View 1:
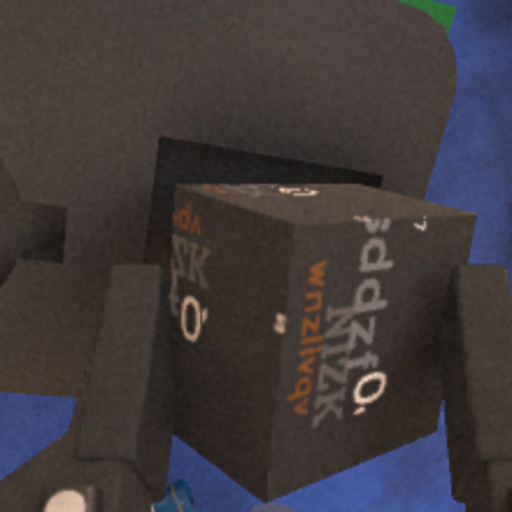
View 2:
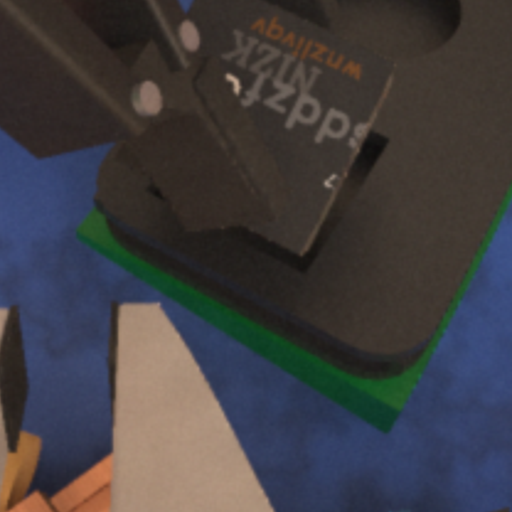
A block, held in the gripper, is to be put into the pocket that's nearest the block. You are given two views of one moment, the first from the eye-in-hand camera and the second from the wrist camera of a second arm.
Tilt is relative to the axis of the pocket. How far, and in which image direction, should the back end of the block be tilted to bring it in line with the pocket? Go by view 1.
32.3° to the left
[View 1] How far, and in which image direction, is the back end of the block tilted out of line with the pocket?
32.3° to the right
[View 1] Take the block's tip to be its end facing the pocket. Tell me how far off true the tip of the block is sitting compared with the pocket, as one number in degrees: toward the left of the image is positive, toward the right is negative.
32.3°
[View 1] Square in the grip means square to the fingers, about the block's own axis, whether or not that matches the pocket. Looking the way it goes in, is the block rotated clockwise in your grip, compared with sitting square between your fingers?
Yes
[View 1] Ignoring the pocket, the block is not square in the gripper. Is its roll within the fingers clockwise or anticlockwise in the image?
Clockwise
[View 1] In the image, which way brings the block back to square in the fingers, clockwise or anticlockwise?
anticlockwise
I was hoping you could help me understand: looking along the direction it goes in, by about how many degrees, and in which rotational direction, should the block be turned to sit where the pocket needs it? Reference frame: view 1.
1.8° clockwise
